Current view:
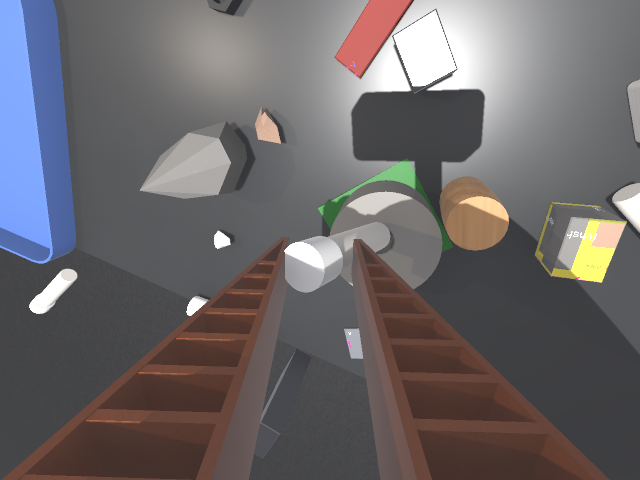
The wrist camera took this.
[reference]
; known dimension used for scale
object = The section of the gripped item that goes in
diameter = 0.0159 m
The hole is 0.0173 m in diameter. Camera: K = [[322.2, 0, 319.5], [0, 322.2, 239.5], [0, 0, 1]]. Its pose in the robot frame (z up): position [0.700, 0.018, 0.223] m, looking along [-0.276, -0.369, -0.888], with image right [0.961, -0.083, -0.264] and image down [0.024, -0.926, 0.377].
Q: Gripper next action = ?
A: Tilt the gripped item's rear end 19.4° right and 8.6° away from the camera, pivoting on its tip. Move the gripped item 1.3 mm right and 5.9 mm away from the camera. Then push it straight in.
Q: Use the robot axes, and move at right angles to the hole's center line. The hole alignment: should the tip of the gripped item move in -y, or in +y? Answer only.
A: -y
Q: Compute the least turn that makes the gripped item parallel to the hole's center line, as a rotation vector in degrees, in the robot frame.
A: [10, 19, -1]
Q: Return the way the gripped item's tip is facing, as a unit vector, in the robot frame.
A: [0.25, -0.21, -0.95]
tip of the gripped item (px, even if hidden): x=377, y=235
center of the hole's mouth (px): x=379, y=241
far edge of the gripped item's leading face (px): x=376, y=247
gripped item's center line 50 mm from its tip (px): x=337, y=252
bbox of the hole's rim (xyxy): [364, 227, 393, 254]
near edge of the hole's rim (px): x=380, y=227
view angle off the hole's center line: 20.2°
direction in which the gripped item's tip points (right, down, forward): [0.50, -0.16, 0.85]
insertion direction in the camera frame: [0.19, -0.34, 0.92]
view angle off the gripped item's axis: 22.2°
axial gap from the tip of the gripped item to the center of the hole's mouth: 6.9 mm
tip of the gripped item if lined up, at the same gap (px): x=378, y=245
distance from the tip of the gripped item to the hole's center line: 6.1 mm
